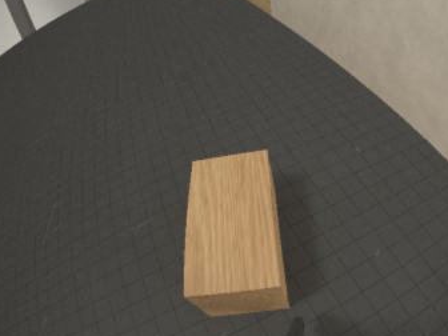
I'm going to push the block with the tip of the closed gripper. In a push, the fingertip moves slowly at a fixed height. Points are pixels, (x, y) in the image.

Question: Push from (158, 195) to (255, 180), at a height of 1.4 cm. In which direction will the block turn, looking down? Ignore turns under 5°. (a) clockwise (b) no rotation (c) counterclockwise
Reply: a
